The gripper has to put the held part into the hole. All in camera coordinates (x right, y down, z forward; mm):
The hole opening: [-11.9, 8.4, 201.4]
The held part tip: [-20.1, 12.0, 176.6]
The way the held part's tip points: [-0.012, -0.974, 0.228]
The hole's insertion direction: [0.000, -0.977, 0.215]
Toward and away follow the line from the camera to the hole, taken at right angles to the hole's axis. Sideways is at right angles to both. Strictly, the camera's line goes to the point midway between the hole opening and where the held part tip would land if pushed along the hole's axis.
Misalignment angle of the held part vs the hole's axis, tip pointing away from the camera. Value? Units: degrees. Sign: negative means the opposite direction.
1
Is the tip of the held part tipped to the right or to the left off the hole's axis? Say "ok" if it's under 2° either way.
ok
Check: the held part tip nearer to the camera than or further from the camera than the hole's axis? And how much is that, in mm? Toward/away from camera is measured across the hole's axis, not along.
nearer, 22.7 mm
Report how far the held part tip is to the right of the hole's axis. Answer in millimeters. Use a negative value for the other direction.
-10.1
